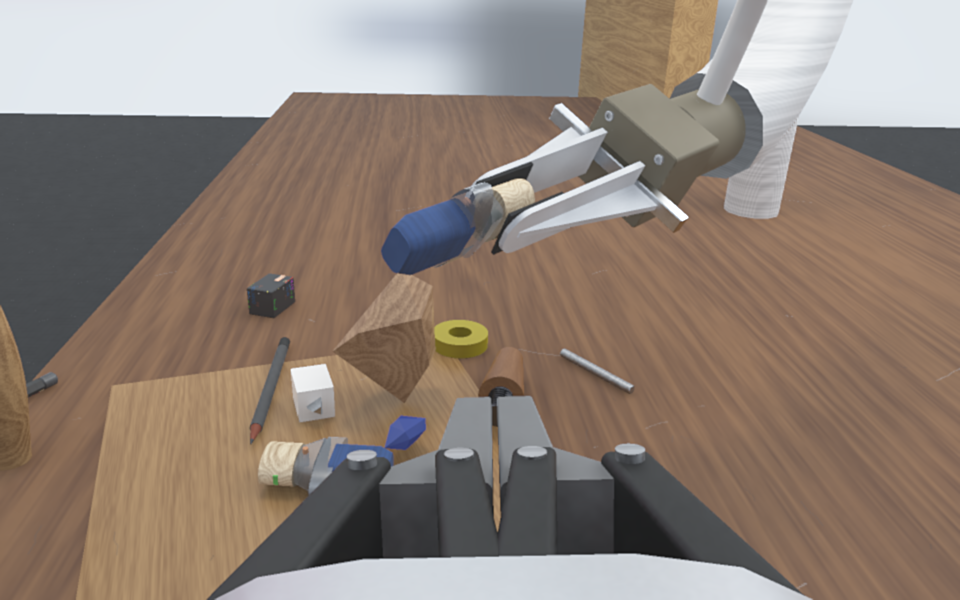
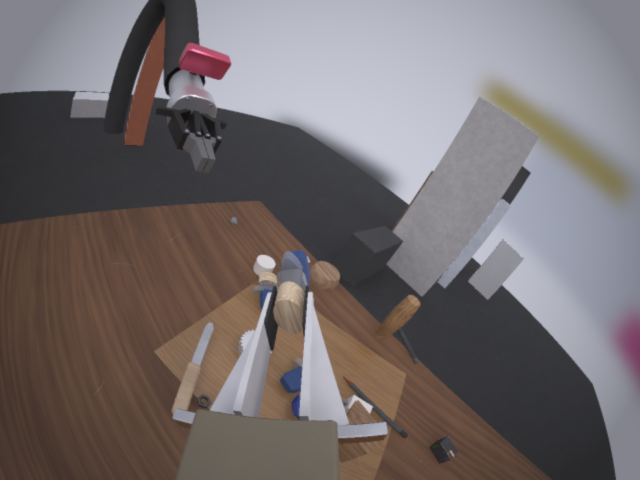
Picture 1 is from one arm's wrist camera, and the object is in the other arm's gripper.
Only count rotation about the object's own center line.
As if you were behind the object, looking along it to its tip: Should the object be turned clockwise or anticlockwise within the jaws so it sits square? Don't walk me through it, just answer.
clockwise
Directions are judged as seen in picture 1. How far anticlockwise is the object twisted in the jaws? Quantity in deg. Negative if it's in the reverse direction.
-8.1
